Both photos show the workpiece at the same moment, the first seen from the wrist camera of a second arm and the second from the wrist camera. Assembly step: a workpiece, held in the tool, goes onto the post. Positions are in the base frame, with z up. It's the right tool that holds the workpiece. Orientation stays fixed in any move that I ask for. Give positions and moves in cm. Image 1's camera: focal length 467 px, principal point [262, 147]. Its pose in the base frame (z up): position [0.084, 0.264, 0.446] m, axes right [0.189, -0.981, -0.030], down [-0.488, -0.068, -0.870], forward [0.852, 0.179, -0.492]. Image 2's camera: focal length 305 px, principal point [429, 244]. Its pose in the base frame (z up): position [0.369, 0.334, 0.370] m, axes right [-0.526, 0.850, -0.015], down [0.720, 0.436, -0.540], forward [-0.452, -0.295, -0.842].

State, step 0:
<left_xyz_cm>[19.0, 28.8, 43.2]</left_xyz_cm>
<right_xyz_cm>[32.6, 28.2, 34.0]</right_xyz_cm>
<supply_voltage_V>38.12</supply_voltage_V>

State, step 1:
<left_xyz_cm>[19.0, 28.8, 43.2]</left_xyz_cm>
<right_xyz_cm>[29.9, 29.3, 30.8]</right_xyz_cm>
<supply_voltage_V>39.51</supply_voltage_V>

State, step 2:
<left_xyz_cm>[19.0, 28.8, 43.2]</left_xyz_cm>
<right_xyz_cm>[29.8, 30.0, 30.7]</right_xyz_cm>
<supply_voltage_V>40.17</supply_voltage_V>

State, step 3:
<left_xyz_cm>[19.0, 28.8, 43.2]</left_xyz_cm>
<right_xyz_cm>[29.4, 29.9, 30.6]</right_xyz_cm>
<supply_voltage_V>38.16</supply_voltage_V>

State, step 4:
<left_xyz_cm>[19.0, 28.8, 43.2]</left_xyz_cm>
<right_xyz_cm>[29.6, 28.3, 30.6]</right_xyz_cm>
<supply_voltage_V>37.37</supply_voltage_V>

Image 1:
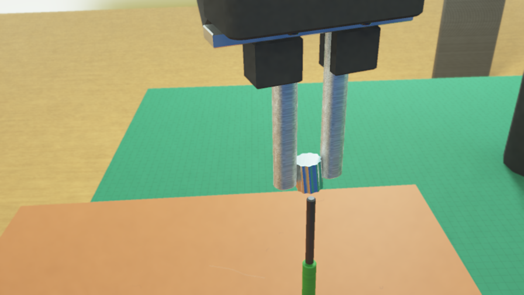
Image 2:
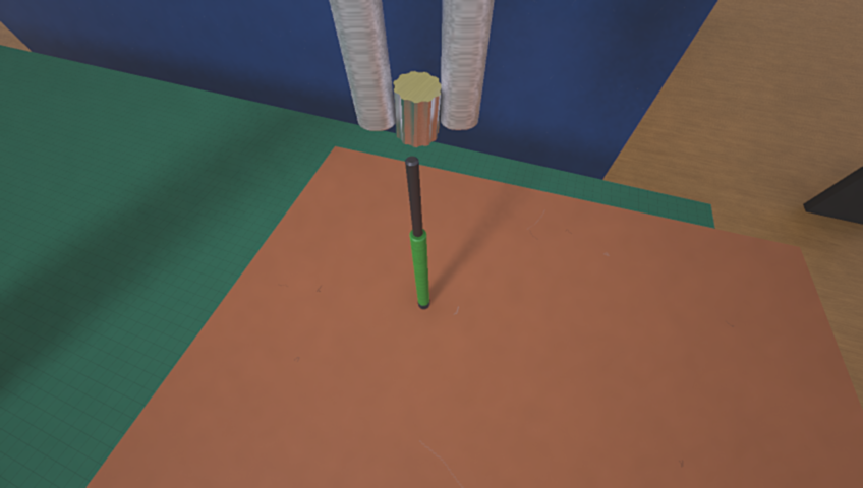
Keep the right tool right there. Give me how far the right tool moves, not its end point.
[0.0, 0.0, 0.0]
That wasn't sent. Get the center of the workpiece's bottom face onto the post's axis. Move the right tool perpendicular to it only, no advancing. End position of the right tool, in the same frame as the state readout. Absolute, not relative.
[29.9, 28.2, 30.6]
